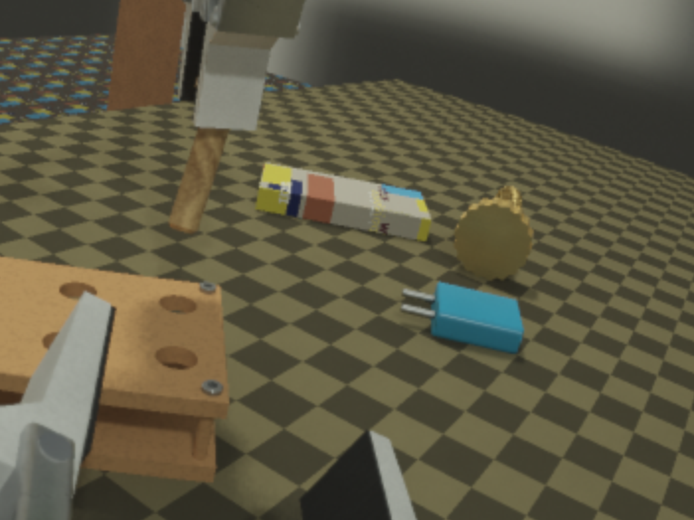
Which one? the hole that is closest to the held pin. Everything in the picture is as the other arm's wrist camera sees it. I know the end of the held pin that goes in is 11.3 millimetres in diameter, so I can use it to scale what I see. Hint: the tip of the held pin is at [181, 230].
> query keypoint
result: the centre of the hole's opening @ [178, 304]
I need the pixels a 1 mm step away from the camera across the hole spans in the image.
1.2
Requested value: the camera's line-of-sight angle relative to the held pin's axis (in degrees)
87
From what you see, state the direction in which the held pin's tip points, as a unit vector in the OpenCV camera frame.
[-0.30, 0.95, 0.00]
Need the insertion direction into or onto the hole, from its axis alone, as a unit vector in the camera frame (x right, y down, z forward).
[-0.15, 0.93, 0.34]
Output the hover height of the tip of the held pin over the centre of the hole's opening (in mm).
28.0
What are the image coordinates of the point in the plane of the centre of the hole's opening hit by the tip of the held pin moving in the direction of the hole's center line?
[171, 297]
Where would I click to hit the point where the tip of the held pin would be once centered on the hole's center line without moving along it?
[188, 236]
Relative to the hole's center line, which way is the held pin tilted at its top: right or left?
right
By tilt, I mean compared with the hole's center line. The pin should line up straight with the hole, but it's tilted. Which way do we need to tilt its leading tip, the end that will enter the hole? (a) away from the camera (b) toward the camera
a
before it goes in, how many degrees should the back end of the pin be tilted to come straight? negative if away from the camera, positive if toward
+20°
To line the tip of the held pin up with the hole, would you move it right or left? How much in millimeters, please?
2.8 mm right
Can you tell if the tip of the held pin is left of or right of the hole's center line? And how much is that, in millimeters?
2.8 mm left
